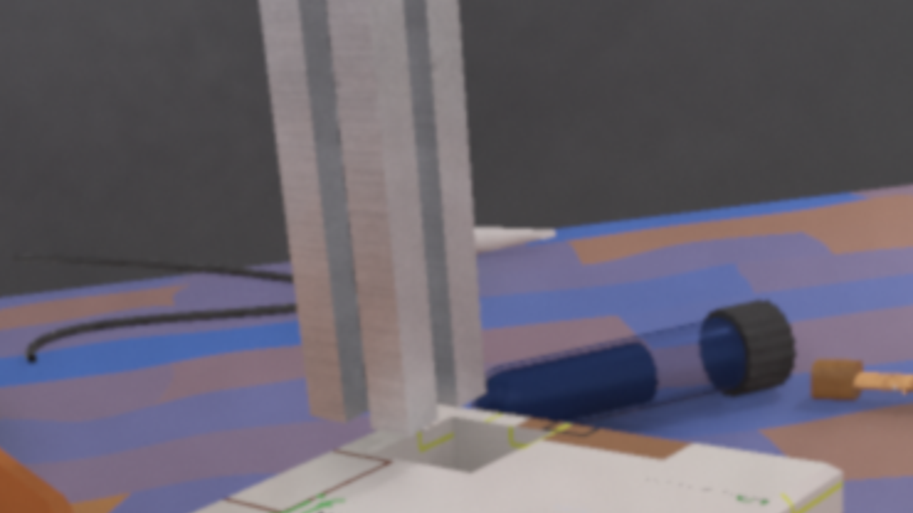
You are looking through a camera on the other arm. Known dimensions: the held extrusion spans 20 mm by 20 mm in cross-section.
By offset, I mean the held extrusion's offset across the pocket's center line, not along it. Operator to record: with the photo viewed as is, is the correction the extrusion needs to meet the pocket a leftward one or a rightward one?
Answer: Rightward
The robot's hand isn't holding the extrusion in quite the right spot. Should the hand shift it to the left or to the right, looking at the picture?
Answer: It should shift it to the right.
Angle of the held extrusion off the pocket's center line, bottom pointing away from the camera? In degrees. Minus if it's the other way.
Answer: 4
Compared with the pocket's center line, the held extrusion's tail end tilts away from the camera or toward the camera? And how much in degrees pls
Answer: toward, 4°
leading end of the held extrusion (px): (398, 404)
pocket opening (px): (461, 443)
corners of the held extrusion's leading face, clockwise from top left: (310, 415), (387, 374), (485, 392), (409, 436)
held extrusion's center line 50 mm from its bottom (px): (367, 87)
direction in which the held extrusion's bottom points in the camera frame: [0.13, 0.91, 0.40]
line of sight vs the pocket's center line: 71°
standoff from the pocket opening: 7 mm
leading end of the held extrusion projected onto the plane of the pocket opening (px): (402, 445)
